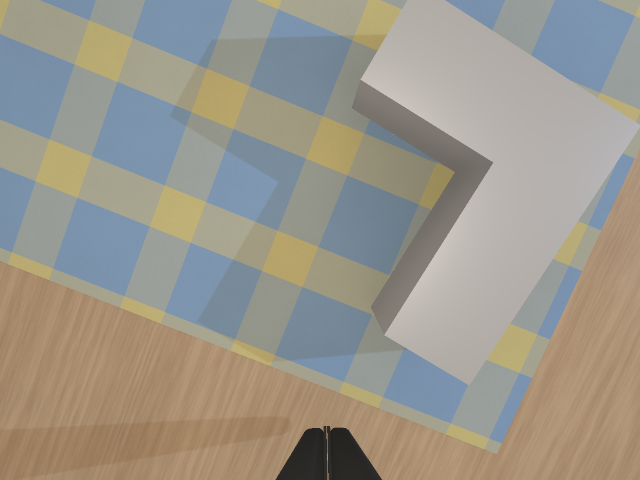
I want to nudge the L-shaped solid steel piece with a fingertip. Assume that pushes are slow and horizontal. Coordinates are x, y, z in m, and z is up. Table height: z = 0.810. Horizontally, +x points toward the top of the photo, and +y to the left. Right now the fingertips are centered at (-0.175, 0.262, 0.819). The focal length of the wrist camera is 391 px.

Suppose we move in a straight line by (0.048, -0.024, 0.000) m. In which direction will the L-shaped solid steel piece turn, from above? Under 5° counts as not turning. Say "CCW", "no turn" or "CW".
no turn

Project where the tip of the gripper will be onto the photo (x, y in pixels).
(407, 284)

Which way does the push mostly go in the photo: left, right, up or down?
up

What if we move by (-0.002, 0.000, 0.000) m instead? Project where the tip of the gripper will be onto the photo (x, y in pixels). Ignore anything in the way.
(326, 441)

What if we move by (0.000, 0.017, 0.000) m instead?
(272, 435)
